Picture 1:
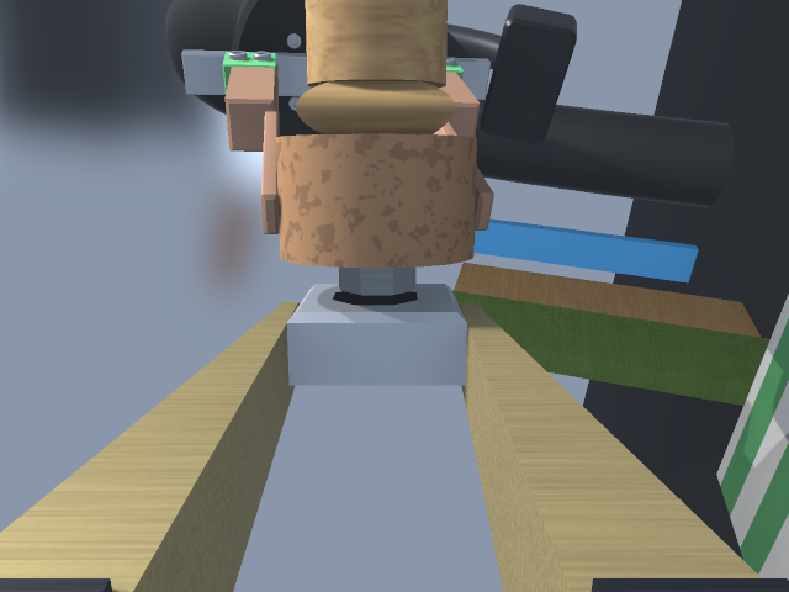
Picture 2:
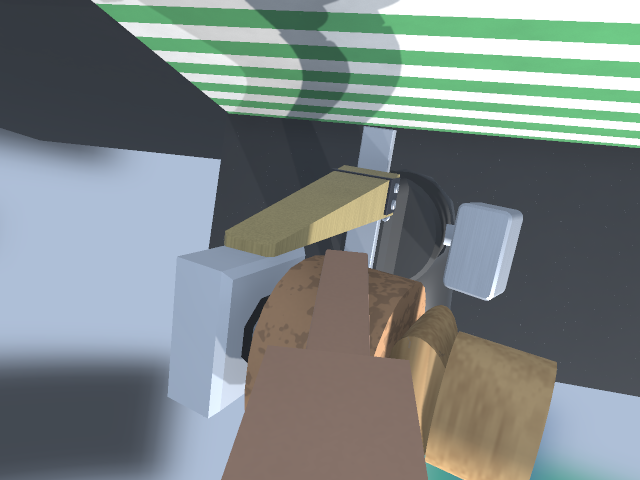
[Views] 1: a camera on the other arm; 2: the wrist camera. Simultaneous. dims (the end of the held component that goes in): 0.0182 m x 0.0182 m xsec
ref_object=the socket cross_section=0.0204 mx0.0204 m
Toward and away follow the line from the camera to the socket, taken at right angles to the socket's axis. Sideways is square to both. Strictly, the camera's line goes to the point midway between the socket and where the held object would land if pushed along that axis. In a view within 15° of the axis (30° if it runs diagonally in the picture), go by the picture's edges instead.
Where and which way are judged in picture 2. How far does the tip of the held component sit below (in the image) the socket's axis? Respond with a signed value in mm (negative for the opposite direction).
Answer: -0.4
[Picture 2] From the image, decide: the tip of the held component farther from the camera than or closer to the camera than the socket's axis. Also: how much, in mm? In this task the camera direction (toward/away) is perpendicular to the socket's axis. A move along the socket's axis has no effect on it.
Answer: Closer, 0.6 mm
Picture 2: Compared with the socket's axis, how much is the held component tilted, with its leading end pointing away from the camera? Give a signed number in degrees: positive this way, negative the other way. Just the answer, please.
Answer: 0
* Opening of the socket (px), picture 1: x=375, y=296
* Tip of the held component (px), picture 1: x=378, y=287
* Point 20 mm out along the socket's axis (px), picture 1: x=375, y=213
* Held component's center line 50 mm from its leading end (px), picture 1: x=376, y=71
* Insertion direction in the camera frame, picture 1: [0.00, 0.98, 0.21]
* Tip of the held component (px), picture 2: x=271, y=329
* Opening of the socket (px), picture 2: x=265, y=329
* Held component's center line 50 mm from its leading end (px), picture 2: x=456, y=402
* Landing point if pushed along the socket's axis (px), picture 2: x=265, y=327
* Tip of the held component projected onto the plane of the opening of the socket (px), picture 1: x=378, y=295
